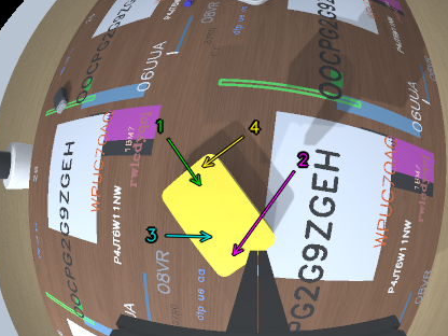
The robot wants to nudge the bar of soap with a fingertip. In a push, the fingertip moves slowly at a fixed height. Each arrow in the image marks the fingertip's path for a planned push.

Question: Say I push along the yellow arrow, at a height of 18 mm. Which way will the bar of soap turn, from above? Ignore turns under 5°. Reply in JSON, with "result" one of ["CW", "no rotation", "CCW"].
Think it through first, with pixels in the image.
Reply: The push goes from (242, 136) to (203, 166).
In the image, it goes mostly left.
The center of mass is at (219, 215).
The push's line passes above the center of mass.
Pushing left, above the center of mass, turns it counterclockwise.
Answer: {"result": "CCW"}
